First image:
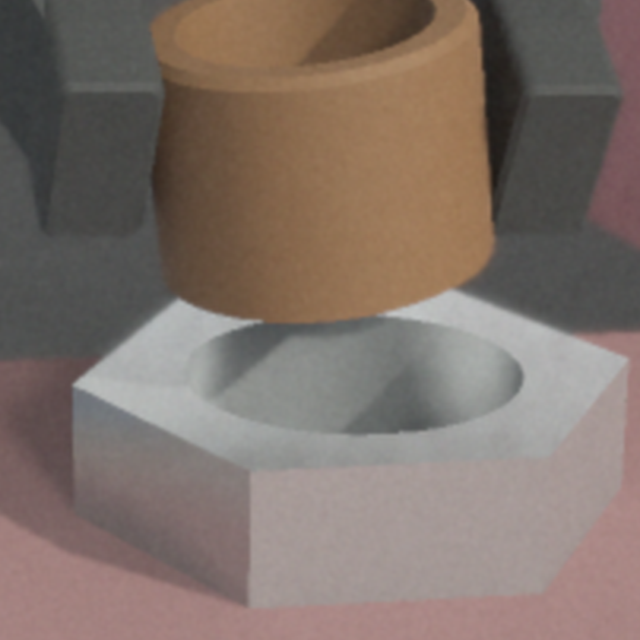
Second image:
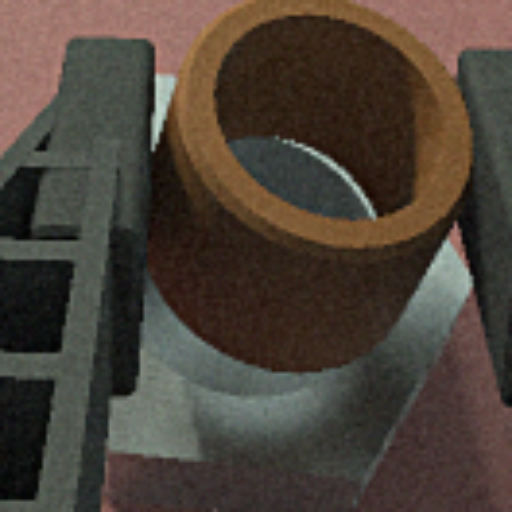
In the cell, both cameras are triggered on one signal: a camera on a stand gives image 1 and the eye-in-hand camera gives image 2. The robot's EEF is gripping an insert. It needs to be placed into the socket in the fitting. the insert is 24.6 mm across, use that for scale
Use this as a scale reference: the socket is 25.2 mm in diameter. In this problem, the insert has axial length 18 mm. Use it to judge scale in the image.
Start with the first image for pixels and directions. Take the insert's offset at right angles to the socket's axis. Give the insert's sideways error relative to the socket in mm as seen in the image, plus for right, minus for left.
-2.2 mm
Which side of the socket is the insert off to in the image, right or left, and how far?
Left, 2.2 mm
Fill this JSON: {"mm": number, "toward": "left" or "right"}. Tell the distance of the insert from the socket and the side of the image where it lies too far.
{"mm": 2.2, "toward": "left"}
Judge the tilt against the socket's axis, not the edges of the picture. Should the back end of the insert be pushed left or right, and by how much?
Right, 6°
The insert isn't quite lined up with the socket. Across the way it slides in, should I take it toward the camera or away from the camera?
toward
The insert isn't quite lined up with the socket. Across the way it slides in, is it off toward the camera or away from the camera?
away
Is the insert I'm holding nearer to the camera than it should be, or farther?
It's farther than it should be.
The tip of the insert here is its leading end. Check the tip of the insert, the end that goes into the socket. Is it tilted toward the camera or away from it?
Away from it
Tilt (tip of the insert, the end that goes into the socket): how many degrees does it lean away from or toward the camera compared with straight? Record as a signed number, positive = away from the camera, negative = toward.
4°
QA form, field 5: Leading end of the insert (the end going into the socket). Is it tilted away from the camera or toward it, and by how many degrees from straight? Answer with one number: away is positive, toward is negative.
4°
